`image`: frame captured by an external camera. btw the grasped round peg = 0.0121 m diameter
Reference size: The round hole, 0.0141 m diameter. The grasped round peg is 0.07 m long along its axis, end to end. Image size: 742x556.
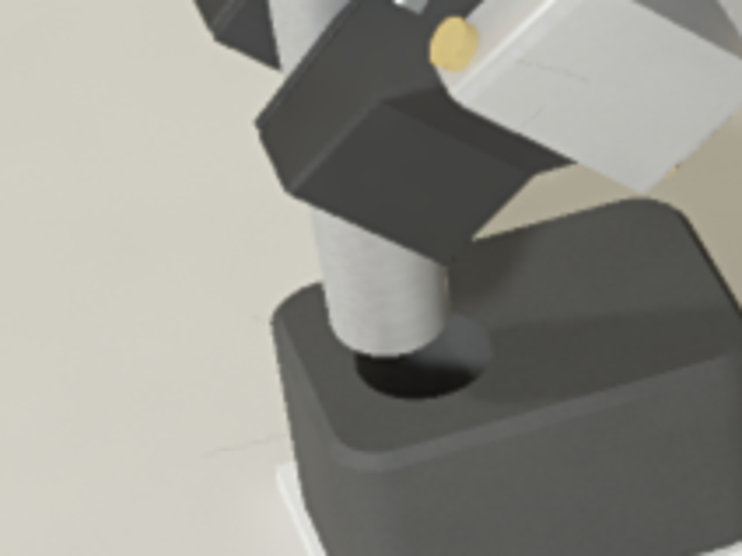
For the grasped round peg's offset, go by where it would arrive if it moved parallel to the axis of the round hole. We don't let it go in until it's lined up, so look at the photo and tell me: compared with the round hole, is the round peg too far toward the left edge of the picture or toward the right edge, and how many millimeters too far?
Toward the left edge, 2.6 mm

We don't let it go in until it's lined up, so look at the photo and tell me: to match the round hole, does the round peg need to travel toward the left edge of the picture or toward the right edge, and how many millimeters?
Toward the right edge, 2.6 mm

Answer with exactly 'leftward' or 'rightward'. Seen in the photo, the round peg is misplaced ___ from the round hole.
leftward

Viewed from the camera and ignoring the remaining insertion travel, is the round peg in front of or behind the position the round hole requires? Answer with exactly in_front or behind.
in_front

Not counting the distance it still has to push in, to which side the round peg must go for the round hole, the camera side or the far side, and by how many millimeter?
To the far side, 3.7 mm.

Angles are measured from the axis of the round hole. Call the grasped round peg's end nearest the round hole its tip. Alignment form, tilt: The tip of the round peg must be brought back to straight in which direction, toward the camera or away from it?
The tip must be brought back 7° toward the camera.

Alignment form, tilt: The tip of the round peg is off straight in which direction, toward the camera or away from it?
The tip is off straight by 7° away from the camera.

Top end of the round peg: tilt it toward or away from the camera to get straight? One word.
away
